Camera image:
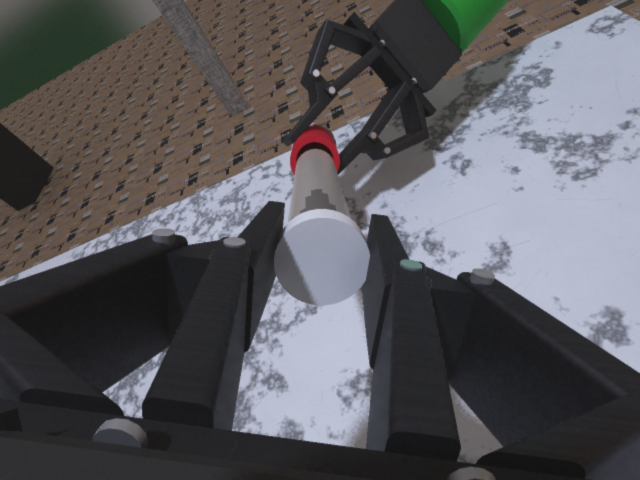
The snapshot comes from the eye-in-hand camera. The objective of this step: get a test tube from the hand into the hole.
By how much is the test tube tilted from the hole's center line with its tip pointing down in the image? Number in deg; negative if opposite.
0

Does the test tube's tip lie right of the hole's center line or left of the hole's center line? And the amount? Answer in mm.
0 mm

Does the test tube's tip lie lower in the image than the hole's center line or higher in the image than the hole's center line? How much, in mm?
0 mm
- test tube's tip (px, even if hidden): (315, 168)
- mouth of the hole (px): (314, 161)
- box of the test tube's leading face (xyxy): [297, 150, 332, 185]
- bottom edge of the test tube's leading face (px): (315, 186)
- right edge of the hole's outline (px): (333, 161)
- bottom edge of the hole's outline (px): (314, 180)
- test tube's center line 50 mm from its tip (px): (316, 190)
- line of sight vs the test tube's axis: 12°
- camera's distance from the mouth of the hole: 26.4 cm
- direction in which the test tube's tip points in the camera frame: [-0.02, -0.39, 0.92]
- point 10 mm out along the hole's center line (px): (315, 164)
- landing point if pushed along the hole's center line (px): (314, 161)
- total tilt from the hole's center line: 0°
